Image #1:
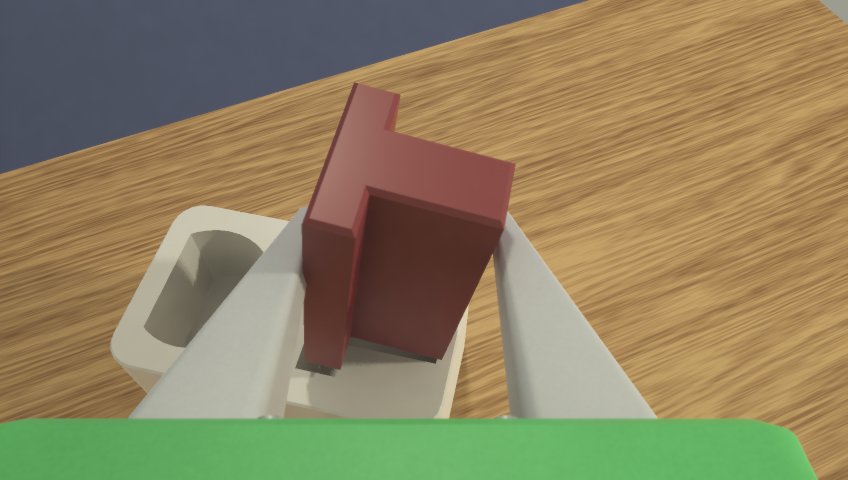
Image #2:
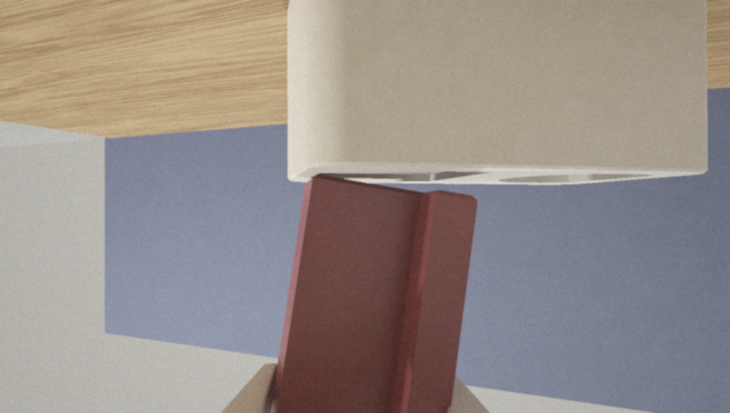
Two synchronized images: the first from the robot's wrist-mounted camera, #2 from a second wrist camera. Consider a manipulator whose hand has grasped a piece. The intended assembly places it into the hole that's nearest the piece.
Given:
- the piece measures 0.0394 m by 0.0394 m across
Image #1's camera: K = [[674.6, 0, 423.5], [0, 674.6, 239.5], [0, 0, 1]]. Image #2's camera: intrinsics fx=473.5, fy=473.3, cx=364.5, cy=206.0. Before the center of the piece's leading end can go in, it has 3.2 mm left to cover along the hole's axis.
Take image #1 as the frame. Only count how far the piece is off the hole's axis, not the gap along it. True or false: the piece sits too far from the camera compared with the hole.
False
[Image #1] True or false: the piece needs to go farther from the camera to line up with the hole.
True
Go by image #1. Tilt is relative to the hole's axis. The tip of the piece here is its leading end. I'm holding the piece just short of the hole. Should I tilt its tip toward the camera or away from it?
Toward the camera.
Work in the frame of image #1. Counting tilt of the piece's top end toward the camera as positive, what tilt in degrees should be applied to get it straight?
-4.5°
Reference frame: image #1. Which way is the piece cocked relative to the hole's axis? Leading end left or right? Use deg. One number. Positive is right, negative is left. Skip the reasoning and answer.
-8.0
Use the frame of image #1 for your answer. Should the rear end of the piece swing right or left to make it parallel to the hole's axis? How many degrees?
left, 8.0°
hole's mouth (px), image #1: (378, 322)
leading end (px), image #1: (385, 319)
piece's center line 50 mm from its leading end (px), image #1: (404, 238)
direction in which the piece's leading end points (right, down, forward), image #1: [-0.14, 0.50, 0.85]
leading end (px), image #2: (380, 188)
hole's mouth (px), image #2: (388, 176)
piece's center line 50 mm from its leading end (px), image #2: (353, 371)
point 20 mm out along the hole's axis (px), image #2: (388, 248)
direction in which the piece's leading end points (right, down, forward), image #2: [0.14, -0.99, 0.06]
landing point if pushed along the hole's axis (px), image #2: (380, 176)
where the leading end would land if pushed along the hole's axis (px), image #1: (385, 324)
